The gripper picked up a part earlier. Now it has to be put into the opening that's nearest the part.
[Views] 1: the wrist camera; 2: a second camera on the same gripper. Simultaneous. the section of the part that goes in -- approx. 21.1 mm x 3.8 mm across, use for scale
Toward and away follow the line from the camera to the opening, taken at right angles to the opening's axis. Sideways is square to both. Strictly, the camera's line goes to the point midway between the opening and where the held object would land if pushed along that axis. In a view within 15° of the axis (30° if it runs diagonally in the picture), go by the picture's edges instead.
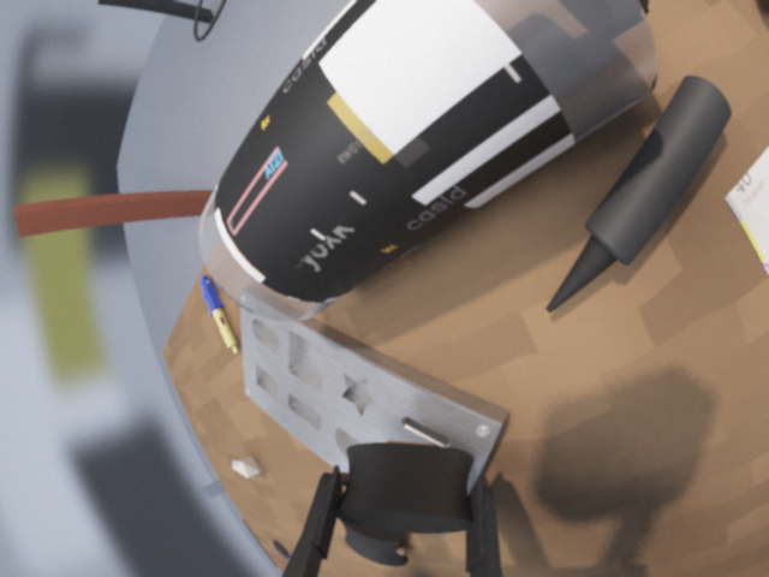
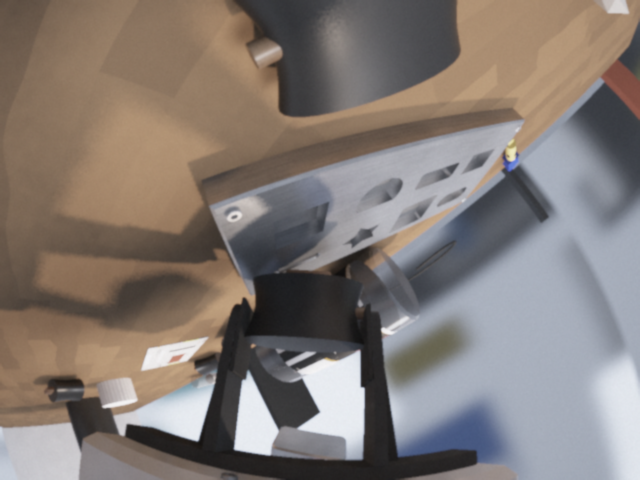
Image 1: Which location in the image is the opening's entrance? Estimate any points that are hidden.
[425, 432]
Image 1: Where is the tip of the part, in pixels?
[411, 444]
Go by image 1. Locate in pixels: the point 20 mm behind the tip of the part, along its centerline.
[407, 488]
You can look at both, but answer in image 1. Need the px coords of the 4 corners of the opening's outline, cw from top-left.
[404, 416], [449, 440], [446, 447], [402, 424]
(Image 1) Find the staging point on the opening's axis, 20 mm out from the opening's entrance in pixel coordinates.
[397, 459]
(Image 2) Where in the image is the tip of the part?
[308, 272]
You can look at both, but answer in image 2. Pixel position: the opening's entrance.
[298, 263]
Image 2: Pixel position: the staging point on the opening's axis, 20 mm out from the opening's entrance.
[317, 300]
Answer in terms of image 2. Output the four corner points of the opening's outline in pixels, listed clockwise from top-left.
[277, 270], [319, 252], [318, 256], [277, 273]
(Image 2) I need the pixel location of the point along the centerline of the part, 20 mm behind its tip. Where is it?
[305, 312]
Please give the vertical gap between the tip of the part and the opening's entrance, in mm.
7.1
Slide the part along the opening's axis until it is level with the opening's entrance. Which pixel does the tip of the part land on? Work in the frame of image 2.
[301, 259]
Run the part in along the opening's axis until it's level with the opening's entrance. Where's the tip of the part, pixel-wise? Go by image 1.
[420, 435]
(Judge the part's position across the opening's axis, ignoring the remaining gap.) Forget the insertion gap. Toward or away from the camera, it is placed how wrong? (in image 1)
Too far away from the camera
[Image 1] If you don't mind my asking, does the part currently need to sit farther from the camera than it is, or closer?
closer
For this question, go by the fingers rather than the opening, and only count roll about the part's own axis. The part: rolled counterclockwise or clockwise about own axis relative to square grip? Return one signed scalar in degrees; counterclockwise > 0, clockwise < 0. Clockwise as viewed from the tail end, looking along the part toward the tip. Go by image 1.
-0.4
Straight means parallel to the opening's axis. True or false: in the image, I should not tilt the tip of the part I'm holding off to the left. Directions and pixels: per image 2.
False
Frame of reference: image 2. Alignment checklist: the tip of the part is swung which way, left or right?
right
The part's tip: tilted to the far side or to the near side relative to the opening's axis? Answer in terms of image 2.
far side
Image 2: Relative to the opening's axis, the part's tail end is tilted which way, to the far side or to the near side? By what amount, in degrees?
18.3° to the near side
